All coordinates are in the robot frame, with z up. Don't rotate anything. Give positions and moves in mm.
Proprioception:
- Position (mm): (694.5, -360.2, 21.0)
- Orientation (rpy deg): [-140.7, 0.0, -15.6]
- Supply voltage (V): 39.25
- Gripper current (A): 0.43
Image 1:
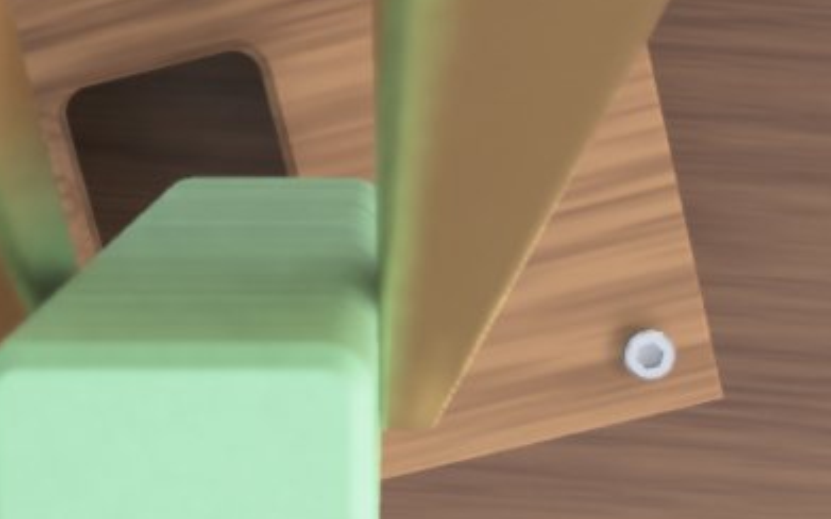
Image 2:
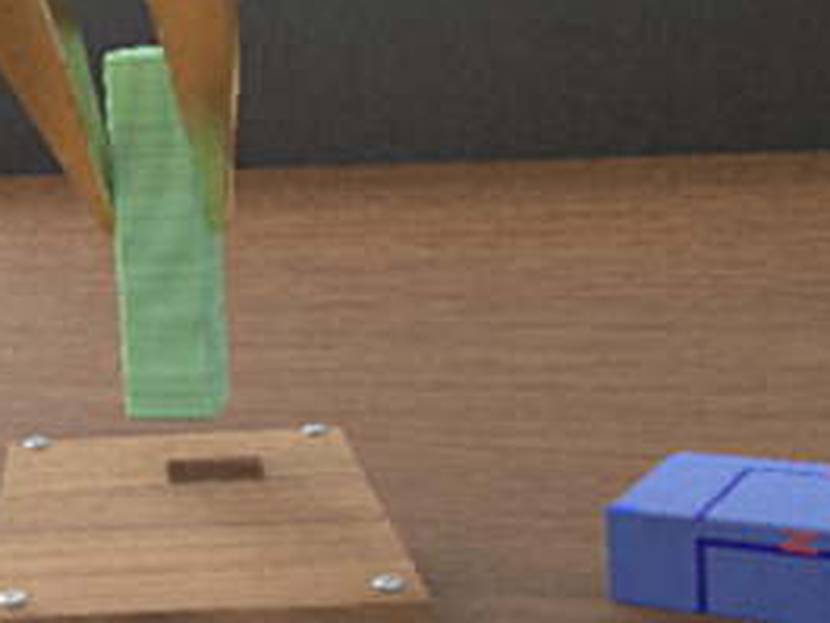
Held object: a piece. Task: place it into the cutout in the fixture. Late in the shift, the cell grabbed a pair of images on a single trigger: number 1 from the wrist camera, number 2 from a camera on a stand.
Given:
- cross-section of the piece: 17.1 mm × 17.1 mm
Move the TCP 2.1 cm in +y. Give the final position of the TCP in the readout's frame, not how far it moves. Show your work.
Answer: Now at (694.5, -360.2, 21.0)
Move by (0.0, 21.0, 0.0)
x: 694.5 + 0.0 = 694.5
y: -360.2 + 21.0 = -339.2
z: 21.0 + 0.0 = 21.0
So: (694.5, -339.2, 21.0)

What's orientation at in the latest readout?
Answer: [-140.7, 0.0, -15.6]
